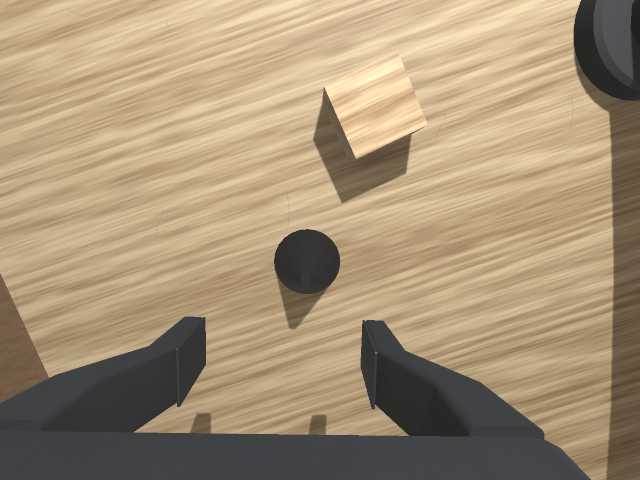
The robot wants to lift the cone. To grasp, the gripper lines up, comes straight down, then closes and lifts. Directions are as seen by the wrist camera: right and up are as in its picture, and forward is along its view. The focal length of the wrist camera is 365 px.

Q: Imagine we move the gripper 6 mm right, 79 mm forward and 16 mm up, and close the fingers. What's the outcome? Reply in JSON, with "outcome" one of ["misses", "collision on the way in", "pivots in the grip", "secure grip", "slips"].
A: {"outcome": "secure grip"}
